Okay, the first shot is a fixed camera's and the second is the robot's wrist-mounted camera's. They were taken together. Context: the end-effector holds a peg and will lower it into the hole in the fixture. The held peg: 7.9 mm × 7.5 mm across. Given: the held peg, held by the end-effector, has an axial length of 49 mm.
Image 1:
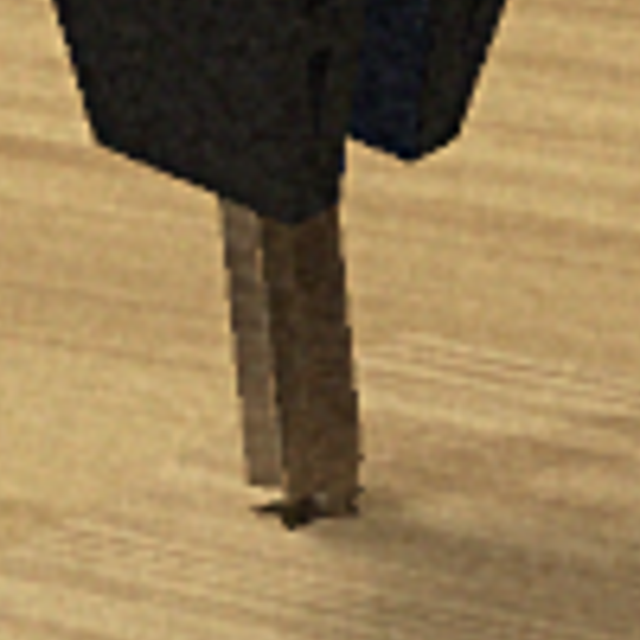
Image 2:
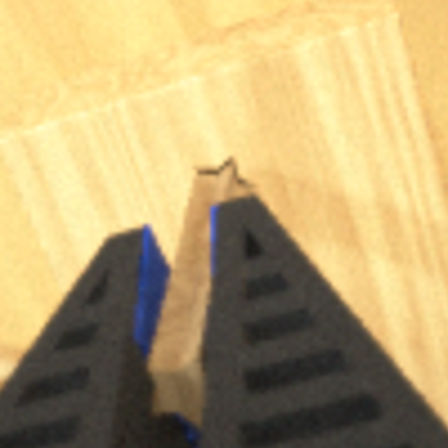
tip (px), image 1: [310, 479]
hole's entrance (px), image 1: [312, 505]
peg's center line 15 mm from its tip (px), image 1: [289, 268]
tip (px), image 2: [221, 192]
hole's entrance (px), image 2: [222, 186]
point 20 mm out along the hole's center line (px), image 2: [210, 251]
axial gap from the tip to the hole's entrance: 2 mm
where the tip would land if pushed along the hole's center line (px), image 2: [222, 186]
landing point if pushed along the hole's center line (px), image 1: [313, 505]
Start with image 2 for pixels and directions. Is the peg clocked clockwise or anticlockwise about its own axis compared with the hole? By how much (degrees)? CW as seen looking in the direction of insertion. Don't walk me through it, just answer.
0°
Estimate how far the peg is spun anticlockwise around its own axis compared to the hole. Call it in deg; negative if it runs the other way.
0
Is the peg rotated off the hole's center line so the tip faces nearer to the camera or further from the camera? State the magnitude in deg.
0°
